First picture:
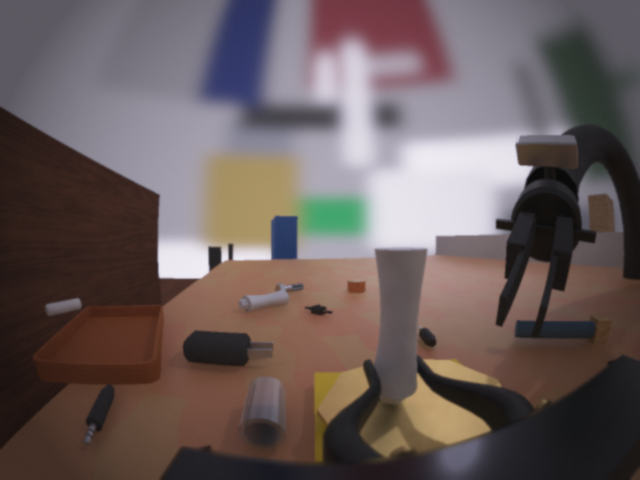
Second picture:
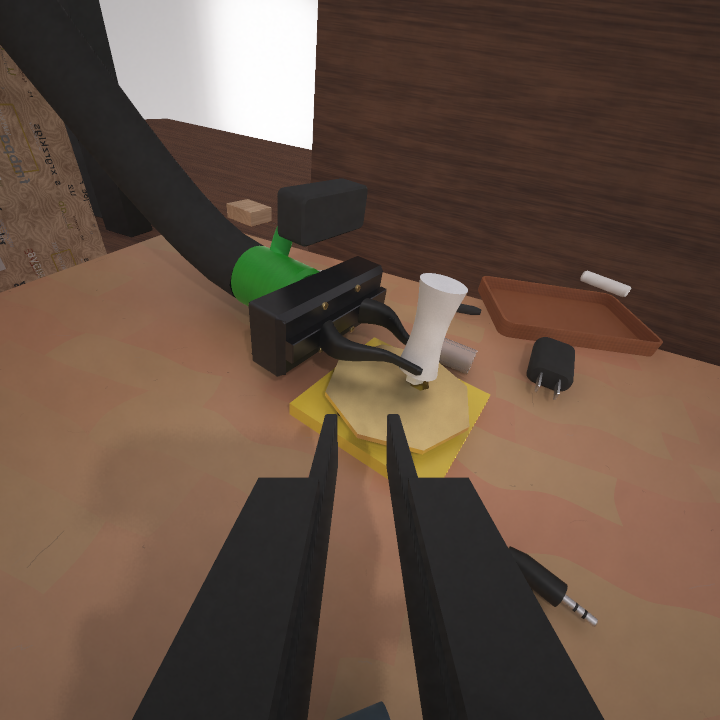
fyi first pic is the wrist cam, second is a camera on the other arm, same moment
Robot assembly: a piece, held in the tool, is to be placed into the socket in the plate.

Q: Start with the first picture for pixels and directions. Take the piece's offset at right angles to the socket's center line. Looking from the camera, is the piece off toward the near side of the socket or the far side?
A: Near side
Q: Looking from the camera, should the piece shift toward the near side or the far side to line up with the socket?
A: Far side
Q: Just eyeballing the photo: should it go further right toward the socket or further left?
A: It should go further left.
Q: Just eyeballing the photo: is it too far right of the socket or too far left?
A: It's too far right.
